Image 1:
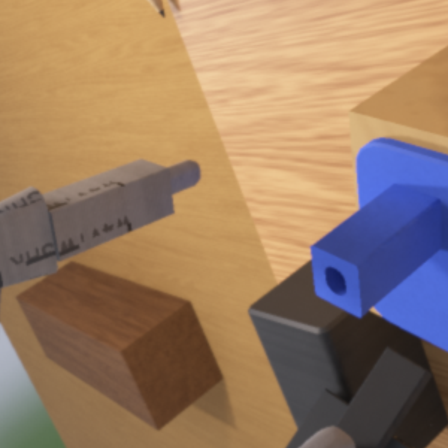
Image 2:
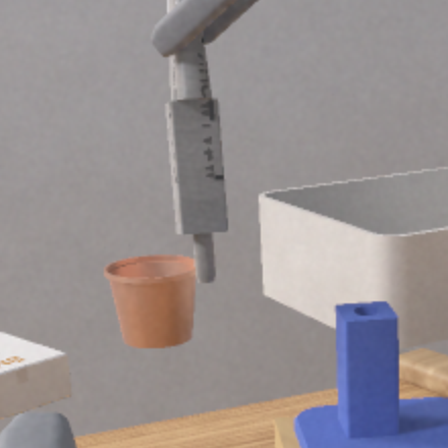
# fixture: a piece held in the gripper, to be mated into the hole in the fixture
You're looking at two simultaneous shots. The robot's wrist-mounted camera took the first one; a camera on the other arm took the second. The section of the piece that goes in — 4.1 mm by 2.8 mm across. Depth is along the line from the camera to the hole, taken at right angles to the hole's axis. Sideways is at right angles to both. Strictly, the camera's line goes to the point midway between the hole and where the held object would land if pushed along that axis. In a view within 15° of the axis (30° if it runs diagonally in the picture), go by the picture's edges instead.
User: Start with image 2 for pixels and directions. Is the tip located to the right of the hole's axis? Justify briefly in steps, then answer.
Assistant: Tip at [206, 282], hole at [366, 311]
Gap along the axis ≈ 2.7 mm
Pushed straight in, it lands at [207, 300]
Its miss has a component of 157.9 px to the left
Scale that way ≈ 6.96 px/mm
Offset = 157.9 / 6.96 = 22.7 mm
Answer: no
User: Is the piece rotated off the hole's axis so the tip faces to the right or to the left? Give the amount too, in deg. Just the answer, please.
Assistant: right, 2°
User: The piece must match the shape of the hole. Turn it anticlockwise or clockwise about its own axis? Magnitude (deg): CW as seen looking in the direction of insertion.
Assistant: clockwise, 5°
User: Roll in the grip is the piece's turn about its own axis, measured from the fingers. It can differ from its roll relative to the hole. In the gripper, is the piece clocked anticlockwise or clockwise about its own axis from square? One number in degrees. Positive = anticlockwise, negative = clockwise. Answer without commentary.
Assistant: 31
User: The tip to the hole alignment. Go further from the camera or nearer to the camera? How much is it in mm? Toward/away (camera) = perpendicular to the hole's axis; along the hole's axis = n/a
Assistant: nearer, 9.0 mm
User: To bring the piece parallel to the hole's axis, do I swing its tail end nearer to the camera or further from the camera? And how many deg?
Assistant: nearer, 11°
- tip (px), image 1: [196, 170]
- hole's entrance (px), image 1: [335, 281]
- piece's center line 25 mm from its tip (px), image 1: [45, 229]
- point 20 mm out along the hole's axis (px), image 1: [225, 369]
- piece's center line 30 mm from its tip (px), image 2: [188, 68]
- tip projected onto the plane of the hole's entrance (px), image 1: [209, 162]
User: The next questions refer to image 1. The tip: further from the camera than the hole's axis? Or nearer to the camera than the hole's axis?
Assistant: further
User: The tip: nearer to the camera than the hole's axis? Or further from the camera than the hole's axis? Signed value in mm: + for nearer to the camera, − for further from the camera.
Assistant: -7.6
